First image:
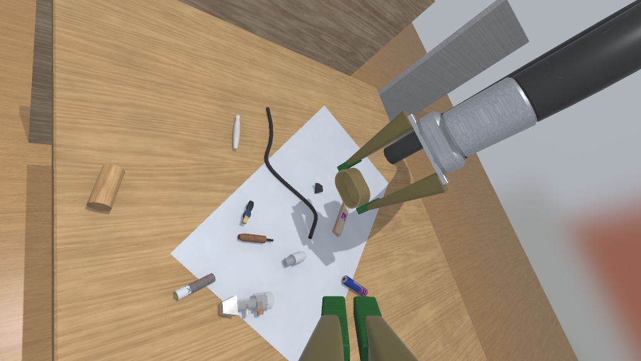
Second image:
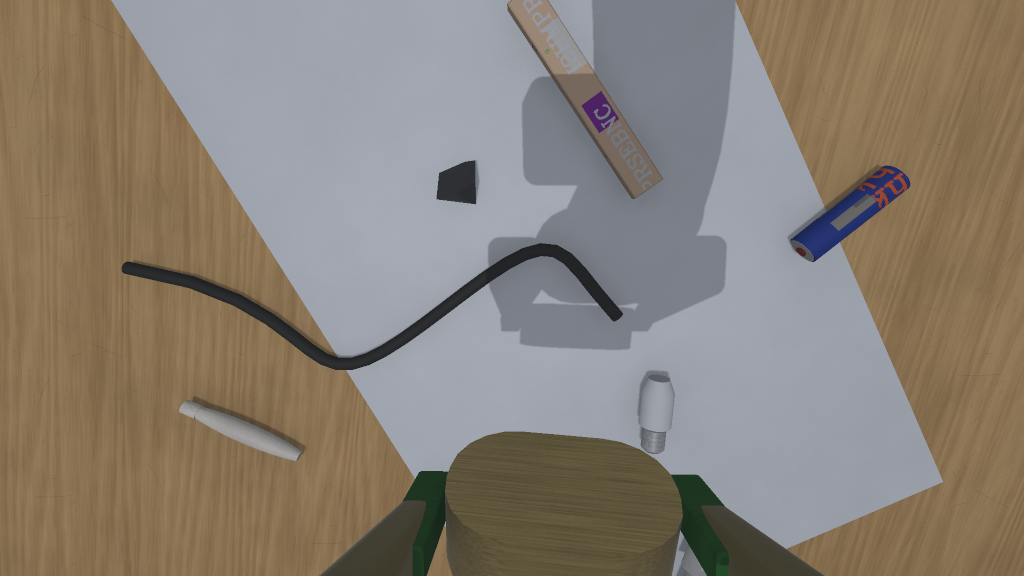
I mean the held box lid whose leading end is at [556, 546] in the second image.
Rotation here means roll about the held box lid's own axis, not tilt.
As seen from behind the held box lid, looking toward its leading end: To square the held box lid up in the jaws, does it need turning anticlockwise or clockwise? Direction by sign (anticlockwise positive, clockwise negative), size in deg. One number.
+4
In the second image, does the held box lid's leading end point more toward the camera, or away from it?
away
